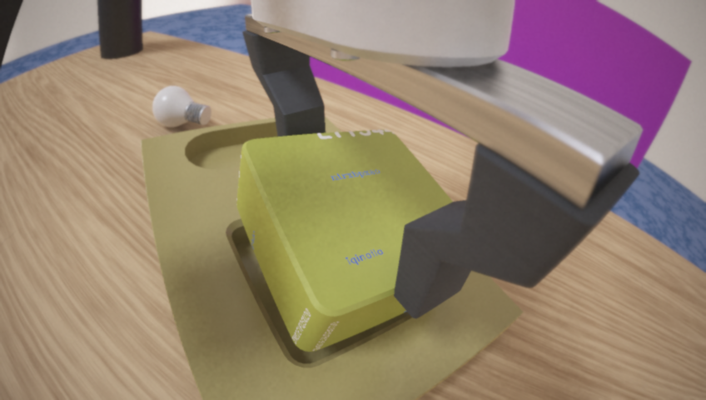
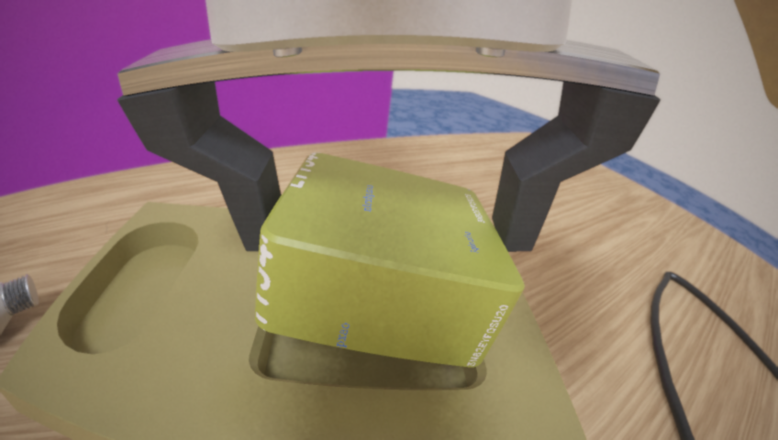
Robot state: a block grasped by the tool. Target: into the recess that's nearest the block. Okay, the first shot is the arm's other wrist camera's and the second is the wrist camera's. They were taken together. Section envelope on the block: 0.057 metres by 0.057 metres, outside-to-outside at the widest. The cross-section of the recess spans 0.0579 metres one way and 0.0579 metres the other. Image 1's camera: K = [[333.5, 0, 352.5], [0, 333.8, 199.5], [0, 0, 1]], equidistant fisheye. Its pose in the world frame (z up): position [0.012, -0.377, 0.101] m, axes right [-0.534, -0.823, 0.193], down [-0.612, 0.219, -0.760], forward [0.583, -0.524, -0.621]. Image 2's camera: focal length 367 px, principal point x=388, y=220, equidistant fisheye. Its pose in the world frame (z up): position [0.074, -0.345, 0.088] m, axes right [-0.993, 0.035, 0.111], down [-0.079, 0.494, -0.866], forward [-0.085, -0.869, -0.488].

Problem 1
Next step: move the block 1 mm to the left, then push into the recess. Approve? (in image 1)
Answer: Not yet. Swing the block's tail end 7° to the left and 4° further from the camera, pivoting on its lower end. Then make that move, and slide it straight in.
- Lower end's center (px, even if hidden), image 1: x=342, y=247
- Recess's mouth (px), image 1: x=334, y=260
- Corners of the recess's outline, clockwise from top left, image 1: x=227, y=226, x=357, y=192, x=446, y=291, x=298, y=366
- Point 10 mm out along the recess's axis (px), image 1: x=339, y=241
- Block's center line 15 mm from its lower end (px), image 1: x=356, y=219
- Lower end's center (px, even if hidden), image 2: x=374, y=283
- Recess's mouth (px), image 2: x=370, y=303
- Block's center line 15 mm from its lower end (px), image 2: x=387, y=240
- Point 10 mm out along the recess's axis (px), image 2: x=372, y=277
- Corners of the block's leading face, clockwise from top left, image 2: x=300, y=220, x=449, y=252, x=480, y=367, x=255, y=328
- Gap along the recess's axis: 7 mm
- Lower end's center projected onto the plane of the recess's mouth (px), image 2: x=372, y=301
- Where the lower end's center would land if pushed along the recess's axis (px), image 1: x=338, y=261
